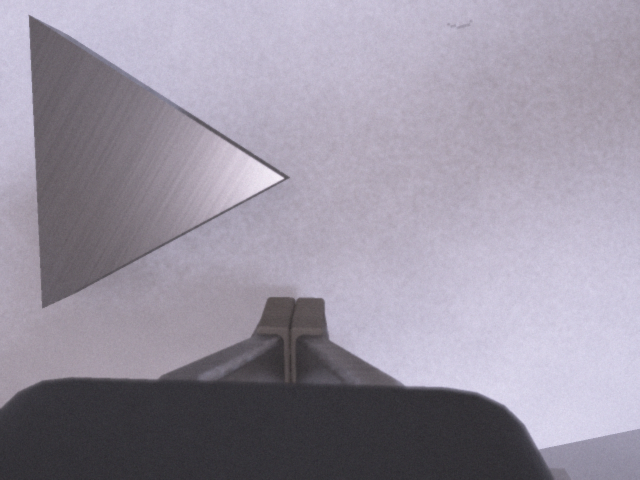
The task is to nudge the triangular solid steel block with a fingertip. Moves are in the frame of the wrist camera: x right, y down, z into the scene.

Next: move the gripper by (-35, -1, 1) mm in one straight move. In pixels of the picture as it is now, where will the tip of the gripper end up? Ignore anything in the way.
(163, 324)

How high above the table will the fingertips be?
11 mm

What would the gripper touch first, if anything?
Nothing

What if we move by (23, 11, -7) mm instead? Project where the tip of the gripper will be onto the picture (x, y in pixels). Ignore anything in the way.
(389, 379)

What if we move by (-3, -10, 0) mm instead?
(283, 293)
